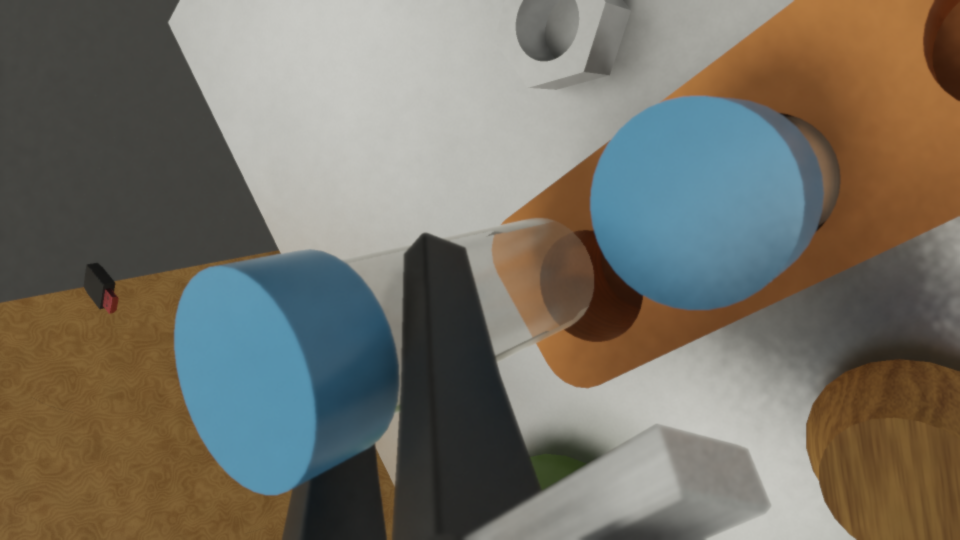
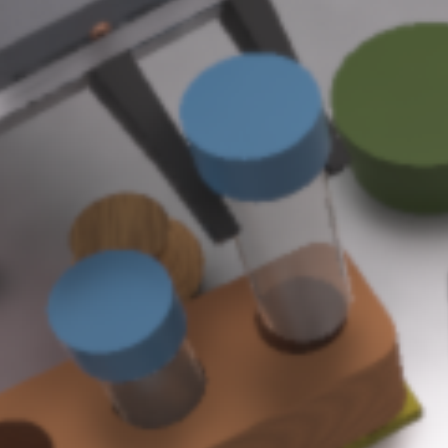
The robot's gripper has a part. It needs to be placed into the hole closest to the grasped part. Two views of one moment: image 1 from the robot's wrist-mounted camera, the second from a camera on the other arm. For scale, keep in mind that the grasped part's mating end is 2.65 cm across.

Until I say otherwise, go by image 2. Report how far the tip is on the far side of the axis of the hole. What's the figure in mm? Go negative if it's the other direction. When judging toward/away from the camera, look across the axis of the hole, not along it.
-6

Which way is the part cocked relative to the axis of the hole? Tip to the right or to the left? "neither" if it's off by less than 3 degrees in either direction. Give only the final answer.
neither

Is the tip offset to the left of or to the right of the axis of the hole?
Right
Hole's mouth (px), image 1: x=588, y=286
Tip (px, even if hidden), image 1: x=544, y=274
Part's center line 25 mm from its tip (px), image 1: x=480, y=297
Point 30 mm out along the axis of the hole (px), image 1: x=522, y=315
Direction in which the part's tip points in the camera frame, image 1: [0.59, -0.18, 0.78]
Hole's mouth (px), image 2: x=301, y=314
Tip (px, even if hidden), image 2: x=306, y=303
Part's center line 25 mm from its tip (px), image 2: x=291, y=251
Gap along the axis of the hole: 14 mm
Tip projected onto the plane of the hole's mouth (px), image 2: x=313, y=329
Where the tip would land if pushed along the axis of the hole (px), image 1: x=572, y=264
